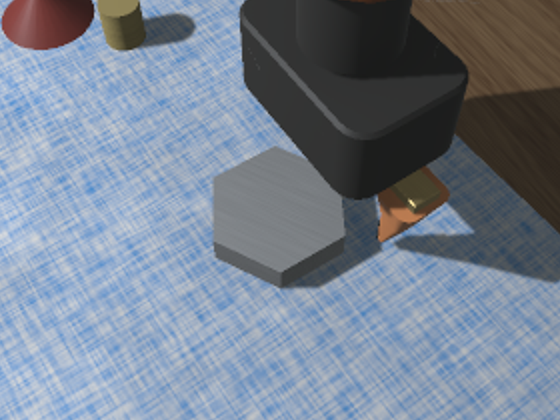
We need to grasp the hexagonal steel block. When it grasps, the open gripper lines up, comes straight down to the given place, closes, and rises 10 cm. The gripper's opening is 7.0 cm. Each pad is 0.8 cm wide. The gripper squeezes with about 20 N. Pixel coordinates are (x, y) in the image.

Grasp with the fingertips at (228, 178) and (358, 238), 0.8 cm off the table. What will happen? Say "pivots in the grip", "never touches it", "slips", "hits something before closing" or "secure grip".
hits something before closing
